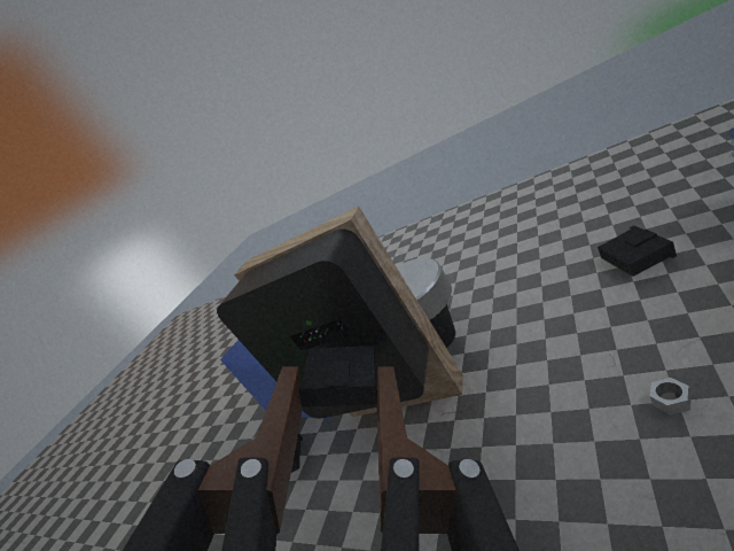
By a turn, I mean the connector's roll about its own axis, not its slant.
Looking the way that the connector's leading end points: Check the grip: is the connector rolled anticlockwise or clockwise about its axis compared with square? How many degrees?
Anticlockwise, 3°
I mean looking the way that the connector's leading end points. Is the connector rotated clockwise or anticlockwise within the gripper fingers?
Anticlockwise
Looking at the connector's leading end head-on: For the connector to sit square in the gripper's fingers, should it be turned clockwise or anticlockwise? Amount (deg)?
Anticlockwise, 3°
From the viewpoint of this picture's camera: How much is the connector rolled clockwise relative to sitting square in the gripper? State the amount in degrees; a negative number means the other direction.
-3
